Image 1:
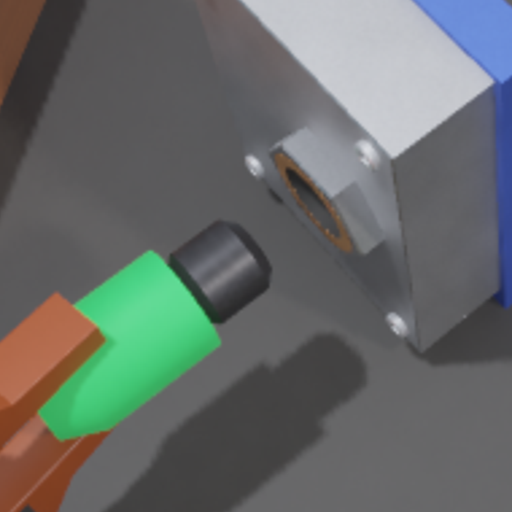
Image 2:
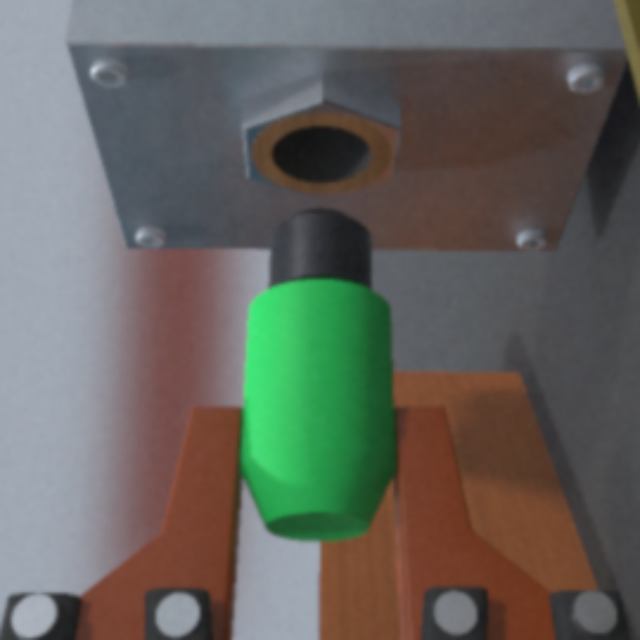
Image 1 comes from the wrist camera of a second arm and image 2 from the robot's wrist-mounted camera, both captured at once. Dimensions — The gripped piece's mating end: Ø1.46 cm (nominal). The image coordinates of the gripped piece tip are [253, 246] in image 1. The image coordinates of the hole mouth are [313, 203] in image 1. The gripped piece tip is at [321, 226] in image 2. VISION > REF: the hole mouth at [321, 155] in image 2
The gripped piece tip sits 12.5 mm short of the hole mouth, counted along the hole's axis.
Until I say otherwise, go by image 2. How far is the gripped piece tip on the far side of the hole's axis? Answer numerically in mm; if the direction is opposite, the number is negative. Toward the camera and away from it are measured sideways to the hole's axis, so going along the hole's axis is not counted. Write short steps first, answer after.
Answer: Image 2: tip at [321, 226], hole at [321, 155]
Image 1: tip at [253, 246], hole at [313, 203]
Let g be the gap along the axis, d the offset away from image 2's camera, and s the offset to the right in image 2
s ≈ 0.1 mm
In image 2 it looks 10.3 mm out along the axis: 0.81 g + 0.58 d = 10.3
In image 1 it looks -0.2 mm across the axis (down is positive): -0.91 d + 0.43 s = -0.2
Solving: g = 12.5 mm, d = 0.3 mm
Answer: 0.3
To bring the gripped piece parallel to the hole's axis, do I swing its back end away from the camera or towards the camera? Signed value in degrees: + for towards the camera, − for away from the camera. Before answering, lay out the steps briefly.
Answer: Tip at [321, 226]
30 mm back along its center line: [318, 426]
If it were straight, that would be at [319, 426]
The difference has a component of 0.1 px away from the camera
At about 2.85 px/mm, that's 0.1 / 2.85 = 0.0 mm
Its back end leans asin(0.0 / 30) = 0° that way
Answer: 0
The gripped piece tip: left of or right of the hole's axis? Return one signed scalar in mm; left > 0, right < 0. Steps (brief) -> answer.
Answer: Tip at [321, 226], hole at [321, 155]
Gap along the axis ≈ 12.5 mm
Pushed straight in, it lands at [321, 156]
Its miss has a component of 0.5 px right
Scale that way ≈ 6.6 px/mm
Offset = 0.5 / 6.6 = 0.1 mm
Answer: -0.1
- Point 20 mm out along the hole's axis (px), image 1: [217, 274]
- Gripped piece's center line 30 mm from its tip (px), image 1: [103, 358]
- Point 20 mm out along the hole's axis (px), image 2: [320, 271]
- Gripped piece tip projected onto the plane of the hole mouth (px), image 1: [312, 202]
